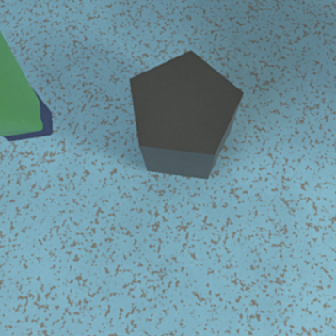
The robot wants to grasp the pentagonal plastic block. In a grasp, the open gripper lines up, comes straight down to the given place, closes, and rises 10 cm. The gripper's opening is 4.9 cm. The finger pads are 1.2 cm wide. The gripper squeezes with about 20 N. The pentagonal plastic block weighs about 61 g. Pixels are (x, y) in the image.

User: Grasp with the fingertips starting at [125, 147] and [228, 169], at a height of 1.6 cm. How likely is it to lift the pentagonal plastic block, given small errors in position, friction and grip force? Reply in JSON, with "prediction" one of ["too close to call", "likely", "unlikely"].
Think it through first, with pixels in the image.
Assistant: Way in: clear.
The fingers overlap it by 2.6 cm from their tips.
Width at the pads: 3.7 cm
Once gripped, the pads press on it about 20° from head-on.
Weight: about 61 g
Center of mass: [183, 121], 1.8 cm horizontally from the middle of where it's gripped
The pads can hold that.
Answer: {"prediction": "likely"}
